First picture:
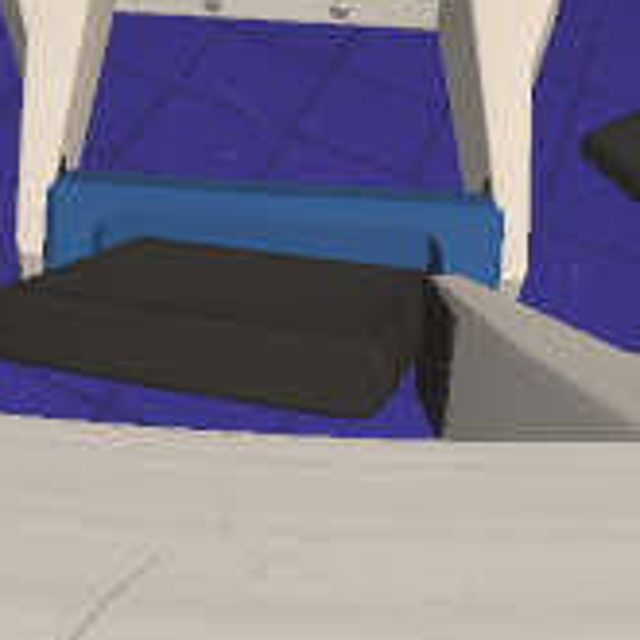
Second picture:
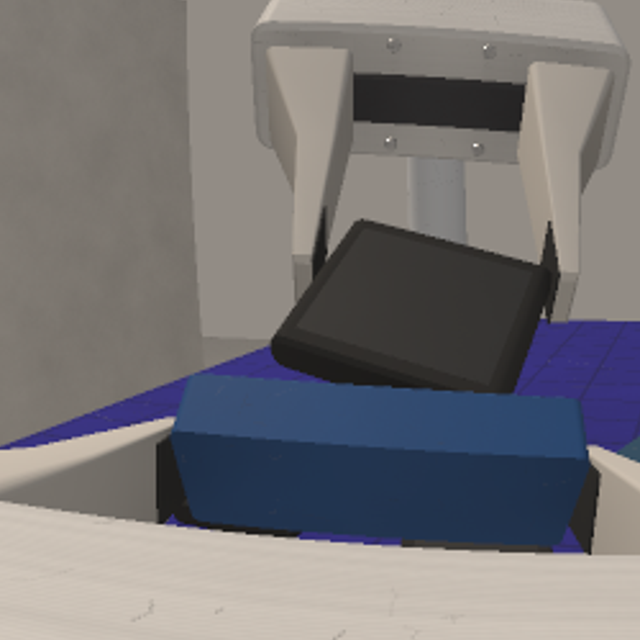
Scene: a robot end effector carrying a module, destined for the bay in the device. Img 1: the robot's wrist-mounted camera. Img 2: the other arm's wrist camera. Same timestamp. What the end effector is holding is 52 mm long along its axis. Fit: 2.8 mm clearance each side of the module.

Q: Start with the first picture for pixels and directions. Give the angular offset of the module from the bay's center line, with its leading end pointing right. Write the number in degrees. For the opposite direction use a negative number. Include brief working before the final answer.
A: Leading end at [281, 282]
50 mm back along its center line: [173, 352]
If it were straight, that would be at [290, 374]
The difference has a component of 117.9 px left
At about 7.74 px/mm, that's 117.9 / 7.74 = 15.2 mm
Its rear end leans asin(15.2 / 50) = 18° that way, so its leading end points right
Answer: 18
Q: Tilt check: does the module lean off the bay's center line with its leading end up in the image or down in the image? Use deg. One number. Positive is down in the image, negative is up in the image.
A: 2
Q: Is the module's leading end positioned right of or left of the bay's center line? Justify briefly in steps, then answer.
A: Leading end at [281, 282], bay at [266, 263]
Gap along the axis ≈ 10.3 mm
Pushed straight in, it lands at [280, 268]
Its miss has a component of 13.4 px right
Scale that way ≈ 5.62 px/mm
Offset = 13.4 / 5.62 = 2.4 mm
Answer: Right
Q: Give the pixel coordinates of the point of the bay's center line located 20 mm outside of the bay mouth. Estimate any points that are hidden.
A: [268, 290]
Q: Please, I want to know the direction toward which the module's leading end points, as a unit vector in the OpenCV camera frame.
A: [0.34, -0.02, 0.94]
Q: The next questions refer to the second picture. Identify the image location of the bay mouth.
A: [388, 419]
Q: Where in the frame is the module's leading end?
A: [380, 386]
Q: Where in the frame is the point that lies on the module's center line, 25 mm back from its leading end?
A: [417, 316]
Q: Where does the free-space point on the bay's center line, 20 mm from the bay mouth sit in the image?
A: [393, 354]
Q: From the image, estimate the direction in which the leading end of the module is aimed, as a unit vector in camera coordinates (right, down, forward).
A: [-0.36, 0.64, -0.68]
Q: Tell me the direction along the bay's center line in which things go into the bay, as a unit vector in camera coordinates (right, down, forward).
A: [-0.06, 0.67, -0.74]
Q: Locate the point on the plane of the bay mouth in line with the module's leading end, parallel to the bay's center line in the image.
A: [377, 420]
